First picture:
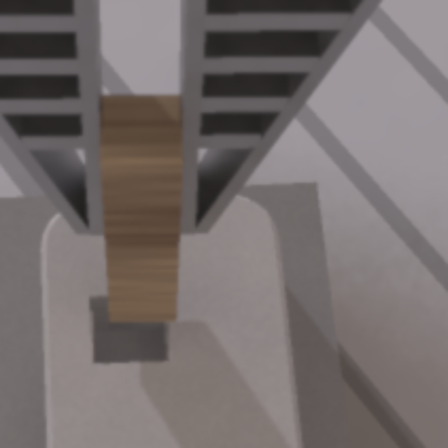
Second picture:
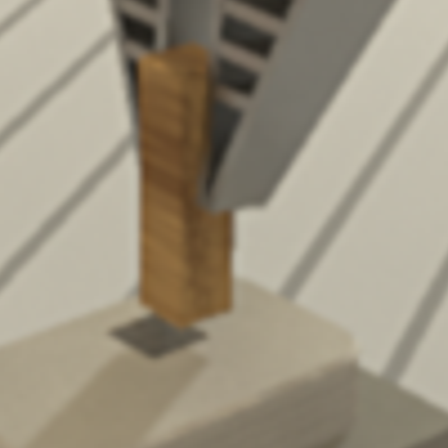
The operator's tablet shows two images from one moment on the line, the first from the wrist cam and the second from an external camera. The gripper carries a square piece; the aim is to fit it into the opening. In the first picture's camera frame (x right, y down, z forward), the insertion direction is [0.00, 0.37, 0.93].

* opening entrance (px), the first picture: [129, 328]
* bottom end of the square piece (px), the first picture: [142, 293]
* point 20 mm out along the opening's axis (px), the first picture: [126, 234]
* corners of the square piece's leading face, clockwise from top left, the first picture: [109, 264], [175, 264], [176, 322], [109, 323]
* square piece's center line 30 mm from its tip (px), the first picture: [141, 132]
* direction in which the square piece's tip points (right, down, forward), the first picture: [0.00, 0.37, 0.93]
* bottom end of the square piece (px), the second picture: [186, 309]
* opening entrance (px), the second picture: [158, 334]
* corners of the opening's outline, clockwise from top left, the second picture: [105, 332], [162, 310], [211, 336], [153, 359]
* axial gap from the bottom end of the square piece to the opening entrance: 3.0 mm
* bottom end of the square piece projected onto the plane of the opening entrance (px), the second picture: [186, 332]
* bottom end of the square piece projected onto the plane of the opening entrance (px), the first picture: [142, 306]

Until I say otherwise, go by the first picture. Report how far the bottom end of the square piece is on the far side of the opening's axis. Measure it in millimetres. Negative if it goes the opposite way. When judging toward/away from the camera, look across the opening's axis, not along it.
2.9

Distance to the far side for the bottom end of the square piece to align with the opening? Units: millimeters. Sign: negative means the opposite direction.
-2.9

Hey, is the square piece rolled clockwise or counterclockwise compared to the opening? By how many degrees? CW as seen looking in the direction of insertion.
clockwise, 2.8°

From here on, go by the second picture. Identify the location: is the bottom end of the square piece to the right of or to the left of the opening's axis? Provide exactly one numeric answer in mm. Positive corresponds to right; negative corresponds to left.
3.2
